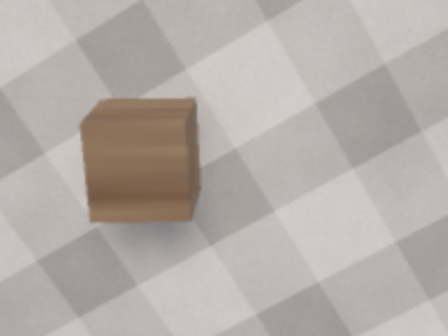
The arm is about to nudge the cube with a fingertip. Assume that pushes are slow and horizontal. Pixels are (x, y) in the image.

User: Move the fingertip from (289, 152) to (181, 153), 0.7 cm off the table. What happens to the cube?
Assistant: It slides along with almost no turn.

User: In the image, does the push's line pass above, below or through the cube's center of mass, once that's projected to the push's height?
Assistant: Through it

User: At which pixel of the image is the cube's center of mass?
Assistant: (144, 158)

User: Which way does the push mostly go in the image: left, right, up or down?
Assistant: left
